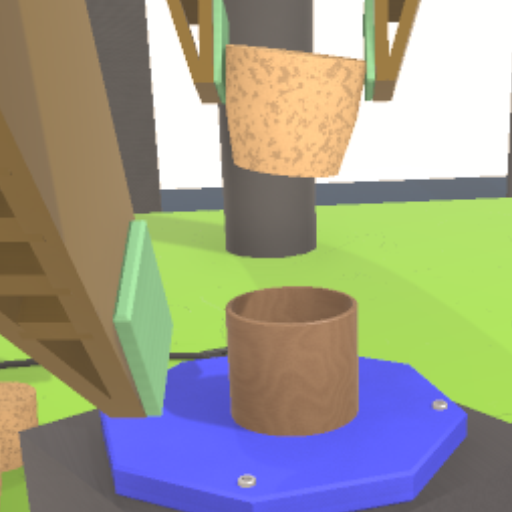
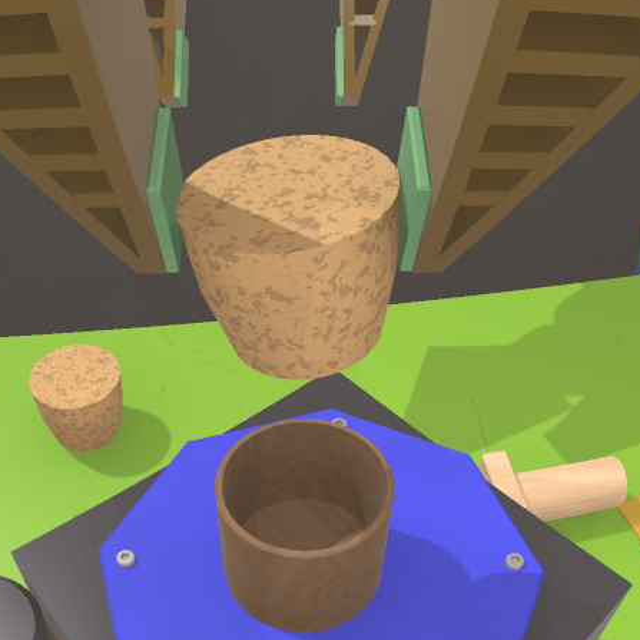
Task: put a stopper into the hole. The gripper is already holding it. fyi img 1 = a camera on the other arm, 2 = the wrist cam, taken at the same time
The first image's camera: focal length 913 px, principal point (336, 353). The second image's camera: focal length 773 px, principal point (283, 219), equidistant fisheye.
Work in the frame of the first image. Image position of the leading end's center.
(286, 167)
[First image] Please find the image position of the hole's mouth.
(291, 303)
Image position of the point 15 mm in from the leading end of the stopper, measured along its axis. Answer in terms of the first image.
(291, 108)
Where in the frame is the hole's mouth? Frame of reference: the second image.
(304, 482)
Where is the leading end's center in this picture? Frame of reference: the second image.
(306, 325)
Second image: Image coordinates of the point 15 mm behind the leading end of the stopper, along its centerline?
(296, 257)
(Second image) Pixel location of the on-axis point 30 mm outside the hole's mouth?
(306, 379)
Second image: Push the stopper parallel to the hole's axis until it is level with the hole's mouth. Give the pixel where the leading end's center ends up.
(304, 464)
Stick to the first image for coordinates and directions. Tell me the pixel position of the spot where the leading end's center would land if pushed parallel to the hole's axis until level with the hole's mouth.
(290, 309)
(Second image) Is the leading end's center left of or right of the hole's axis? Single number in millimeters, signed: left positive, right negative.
0
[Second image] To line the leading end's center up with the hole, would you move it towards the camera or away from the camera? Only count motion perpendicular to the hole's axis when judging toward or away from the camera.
towards
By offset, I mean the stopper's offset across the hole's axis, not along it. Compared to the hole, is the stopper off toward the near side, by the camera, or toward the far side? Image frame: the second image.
Toward the far side, 5 mm.
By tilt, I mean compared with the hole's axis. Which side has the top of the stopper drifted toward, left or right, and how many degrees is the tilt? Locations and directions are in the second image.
Left, 7°
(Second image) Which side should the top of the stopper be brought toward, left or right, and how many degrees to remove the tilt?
Right, 7°
